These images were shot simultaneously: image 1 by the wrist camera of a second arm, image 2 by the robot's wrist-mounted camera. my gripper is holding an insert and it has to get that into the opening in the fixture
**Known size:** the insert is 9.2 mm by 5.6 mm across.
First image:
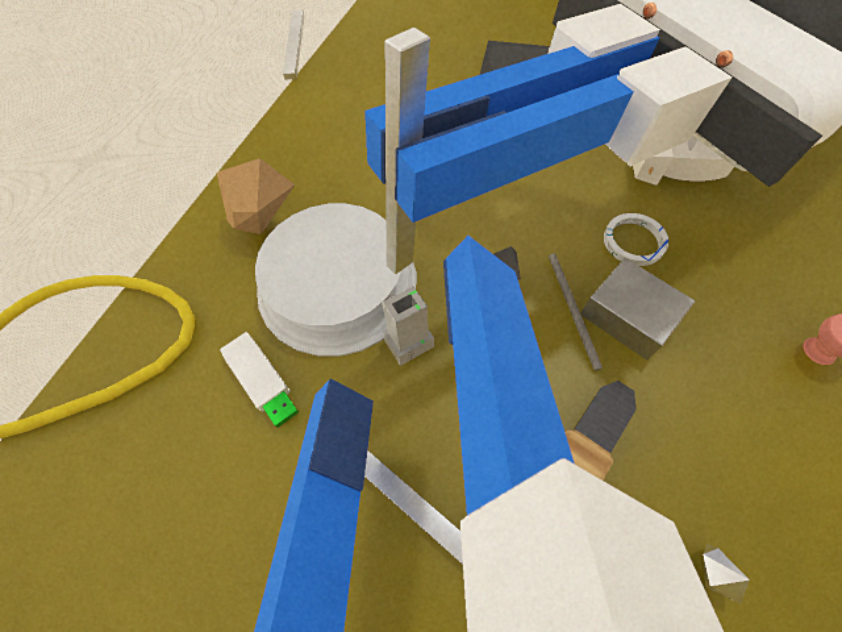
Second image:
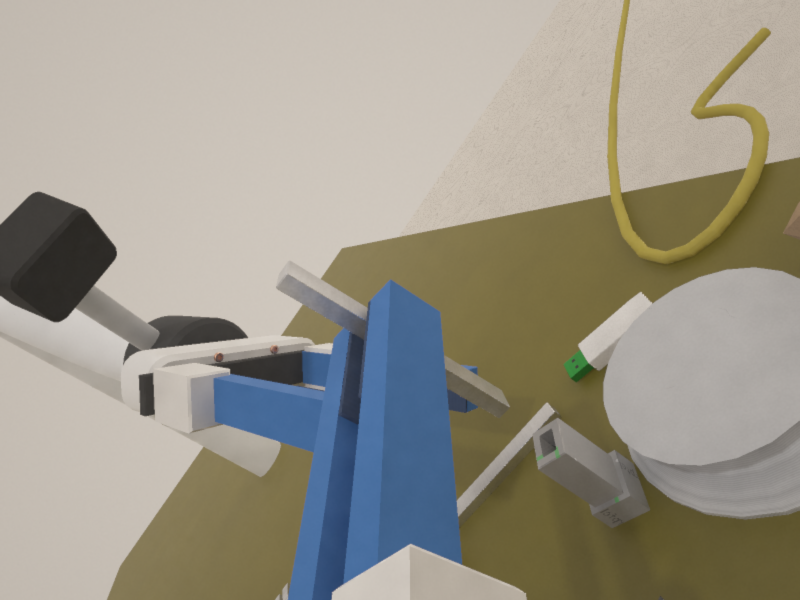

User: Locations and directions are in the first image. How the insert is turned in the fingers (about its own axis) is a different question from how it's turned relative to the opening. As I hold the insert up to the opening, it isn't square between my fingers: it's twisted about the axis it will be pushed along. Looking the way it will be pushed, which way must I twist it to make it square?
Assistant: Clockwise
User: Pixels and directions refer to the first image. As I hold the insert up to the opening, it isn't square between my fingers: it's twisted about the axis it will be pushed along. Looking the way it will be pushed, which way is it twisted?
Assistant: Counterclockwise
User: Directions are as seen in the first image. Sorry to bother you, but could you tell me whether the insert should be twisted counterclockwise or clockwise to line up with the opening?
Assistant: Clockwise
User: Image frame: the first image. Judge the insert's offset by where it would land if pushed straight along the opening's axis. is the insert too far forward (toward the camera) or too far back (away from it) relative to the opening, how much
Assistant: too far back, 2.8 mm
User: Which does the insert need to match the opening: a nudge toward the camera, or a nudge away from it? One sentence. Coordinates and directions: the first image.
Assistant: It needs a nudge toward the camera.
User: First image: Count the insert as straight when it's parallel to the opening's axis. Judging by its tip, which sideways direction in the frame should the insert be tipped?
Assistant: Right
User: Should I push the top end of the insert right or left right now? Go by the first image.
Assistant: Left
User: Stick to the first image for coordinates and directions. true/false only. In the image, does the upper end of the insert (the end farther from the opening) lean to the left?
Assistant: false
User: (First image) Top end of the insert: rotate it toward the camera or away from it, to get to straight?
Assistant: Toward
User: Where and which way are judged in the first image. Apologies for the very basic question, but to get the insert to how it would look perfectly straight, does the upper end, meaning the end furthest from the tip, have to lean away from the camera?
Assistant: No
